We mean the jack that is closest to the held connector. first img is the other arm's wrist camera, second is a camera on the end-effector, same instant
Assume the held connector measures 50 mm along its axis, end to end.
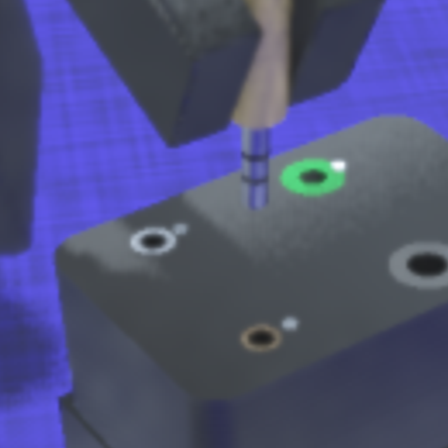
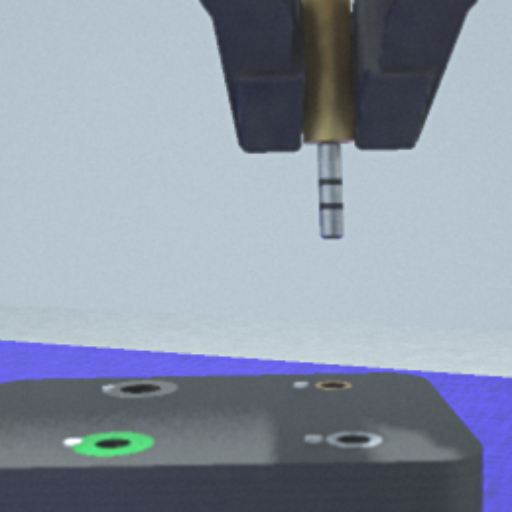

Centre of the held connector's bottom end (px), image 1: (254, 203)
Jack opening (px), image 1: (261, 338)
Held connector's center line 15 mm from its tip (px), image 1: (256, 103)
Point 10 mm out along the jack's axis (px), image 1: (258, 278)
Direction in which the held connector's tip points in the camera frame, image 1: [-0.03, 0.70, 0.72]
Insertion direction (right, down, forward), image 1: [0.03, 0.74, 0.67]
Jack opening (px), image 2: (333, 385)
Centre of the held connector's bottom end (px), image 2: (331, 239)
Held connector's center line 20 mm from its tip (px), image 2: (327, 100)
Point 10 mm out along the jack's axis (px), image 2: (332, 318)
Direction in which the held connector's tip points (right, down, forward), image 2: [0.03, 1.00, 0.03]
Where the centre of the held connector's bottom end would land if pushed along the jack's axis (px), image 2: (333, 385)
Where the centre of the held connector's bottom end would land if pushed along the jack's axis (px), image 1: (261, 338)
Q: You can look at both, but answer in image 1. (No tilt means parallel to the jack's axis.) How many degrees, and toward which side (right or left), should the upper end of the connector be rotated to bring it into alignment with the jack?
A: 3° to the left
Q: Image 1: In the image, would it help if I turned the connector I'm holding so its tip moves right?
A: Yes
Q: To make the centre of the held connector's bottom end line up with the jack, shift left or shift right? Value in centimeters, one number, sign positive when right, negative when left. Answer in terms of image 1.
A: 0.0
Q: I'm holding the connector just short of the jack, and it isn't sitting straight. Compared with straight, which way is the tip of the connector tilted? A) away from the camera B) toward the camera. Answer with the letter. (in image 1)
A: A
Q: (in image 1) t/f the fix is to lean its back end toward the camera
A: false
